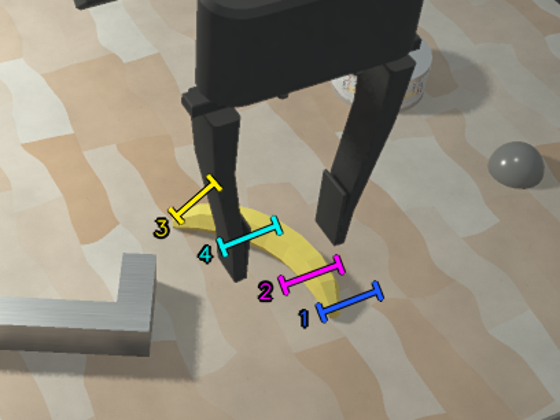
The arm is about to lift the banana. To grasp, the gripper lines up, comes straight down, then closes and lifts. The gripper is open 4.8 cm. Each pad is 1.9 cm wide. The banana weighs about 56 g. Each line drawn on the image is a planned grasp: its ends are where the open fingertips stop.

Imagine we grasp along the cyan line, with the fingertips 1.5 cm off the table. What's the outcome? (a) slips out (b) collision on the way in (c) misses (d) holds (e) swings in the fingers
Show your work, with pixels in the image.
Open fingertips: [222, 247] and [276, 225]
Way in: a finger hits the banana at [282, 222].
Answer: b
